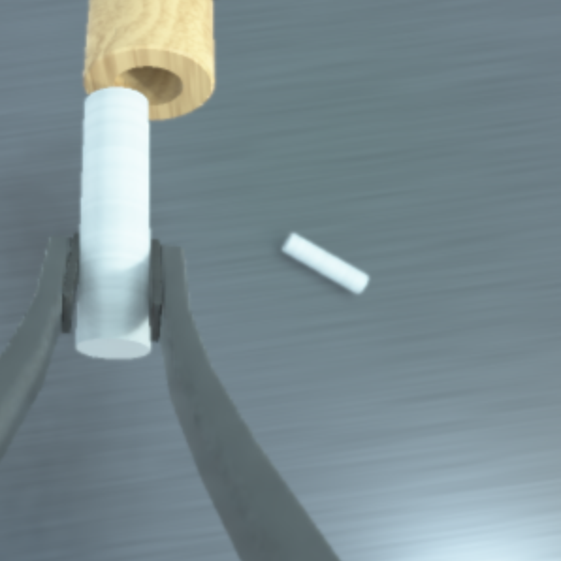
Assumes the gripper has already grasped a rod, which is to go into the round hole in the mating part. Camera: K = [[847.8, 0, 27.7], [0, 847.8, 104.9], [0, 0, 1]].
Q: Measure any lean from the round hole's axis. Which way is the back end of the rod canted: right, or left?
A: It's canted right.
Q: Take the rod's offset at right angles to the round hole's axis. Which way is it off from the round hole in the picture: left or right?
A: Left
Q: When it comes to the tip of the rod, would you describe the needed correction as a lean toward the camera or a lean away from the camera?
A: Away
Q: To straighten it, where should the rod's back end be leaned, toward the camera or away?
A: It should be leaned toward the camera.
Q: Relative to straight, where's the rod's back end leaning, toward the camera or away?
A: It's leaning away from the camera.
